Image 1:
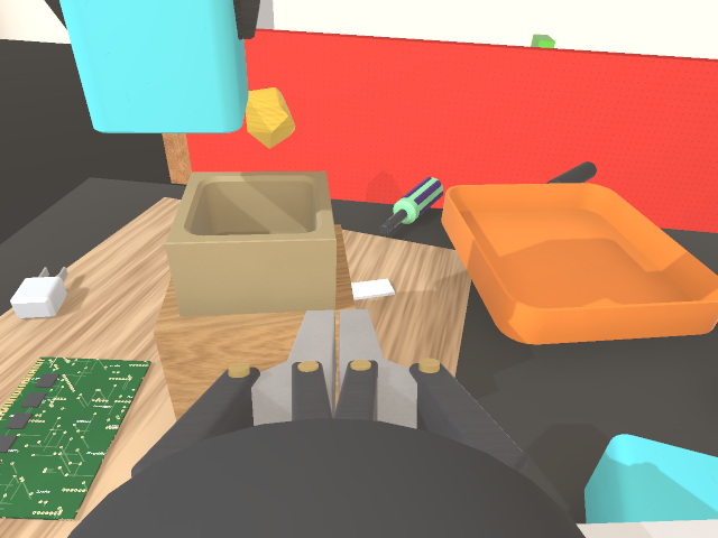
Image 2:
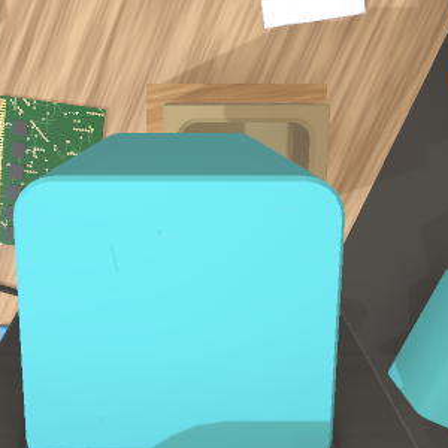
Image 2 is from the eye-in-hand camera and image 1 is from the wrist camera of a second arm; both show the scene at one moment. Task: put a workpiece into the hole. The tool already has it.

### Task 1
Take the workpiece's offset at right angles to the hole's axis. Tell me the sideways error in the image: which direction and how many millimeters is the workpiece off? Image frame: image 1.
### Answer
Left, 26.2 mm
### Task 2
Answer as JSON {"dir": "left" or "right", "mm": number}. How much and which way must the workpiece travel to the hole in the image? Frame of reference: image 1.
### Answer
{"dir": "right", "mm": 26.2}
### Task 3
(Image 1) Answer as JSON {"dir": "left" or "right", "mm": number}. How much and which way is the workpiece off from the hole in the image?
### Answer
{"dir": "left", "mm": 26.2}
